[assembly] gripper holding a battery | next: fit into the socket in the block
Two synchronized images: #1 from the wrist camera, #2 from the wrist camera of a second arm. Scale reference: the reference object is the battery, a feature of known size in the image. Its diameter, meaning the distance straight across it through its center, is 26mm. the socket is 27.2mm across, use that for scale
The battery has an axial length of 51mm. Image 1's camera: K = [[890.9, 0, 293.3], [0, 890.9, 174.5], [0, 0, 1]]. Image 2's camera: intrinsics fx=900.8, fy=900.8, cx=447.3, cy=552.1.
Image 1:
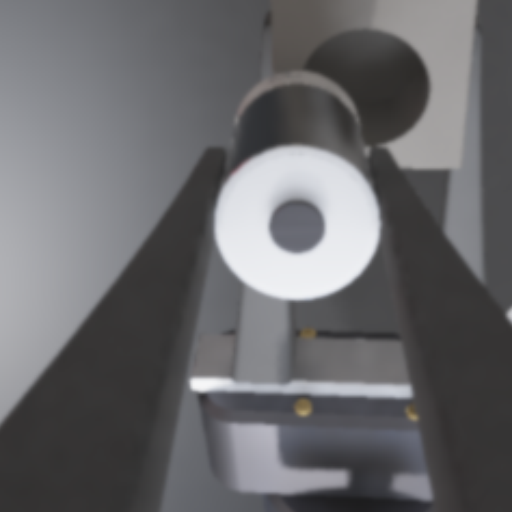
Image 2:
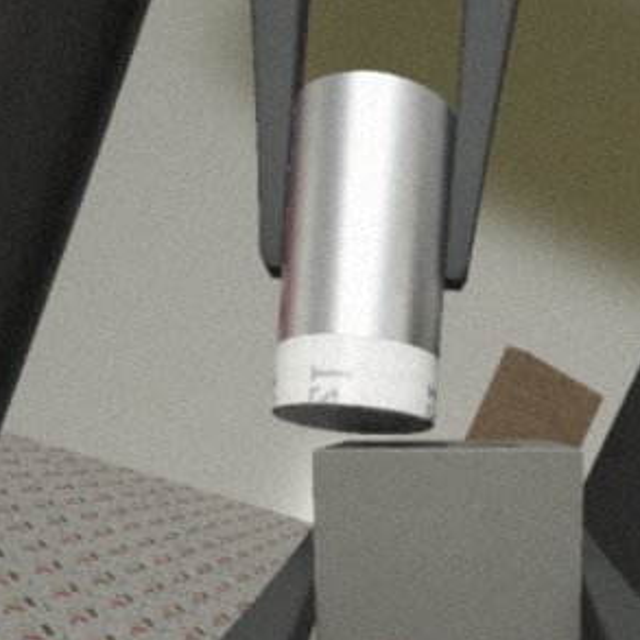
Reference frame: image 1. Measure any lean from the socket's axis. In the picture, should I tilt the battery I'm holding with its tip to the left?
No
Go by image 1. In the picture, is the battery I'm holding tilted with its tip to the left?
Yes
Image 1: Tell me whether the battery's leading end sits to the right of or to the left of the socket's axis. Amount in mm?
13.4 mm left
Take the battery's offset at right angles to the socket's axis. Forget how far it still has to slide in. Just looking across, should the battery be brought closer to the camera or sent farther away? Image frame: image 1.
closer
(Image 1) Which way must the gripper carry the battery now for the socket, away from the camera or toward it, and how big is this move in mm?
Toward the camera, 8.7 mm.
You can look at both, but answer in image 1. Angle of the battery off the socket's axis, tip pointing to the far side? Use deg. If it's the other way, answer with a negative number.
11
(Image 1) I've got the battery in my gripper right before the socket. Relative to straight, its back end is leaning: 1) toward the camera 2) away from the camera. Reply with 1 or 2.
1
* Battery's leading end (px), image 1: (297, 131)
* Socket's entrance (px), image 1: (364, 90)
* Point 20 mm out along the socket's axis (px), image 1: (364, 136)
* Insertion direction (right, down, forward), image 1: [0.07, -0.51, 0.86]
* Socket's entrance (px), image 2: (440, 444)
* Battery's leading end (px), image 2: (353, 421)
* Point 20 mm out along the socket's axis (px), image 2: (440, 323)
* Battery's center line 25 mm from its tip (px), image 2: (364, 267)
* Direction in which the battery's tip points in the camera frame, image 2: [-0.07, 1.00, -0.04]
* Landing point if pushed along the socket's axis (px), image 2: (353, 446)
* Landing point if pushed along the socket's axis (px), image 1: (298, 122)
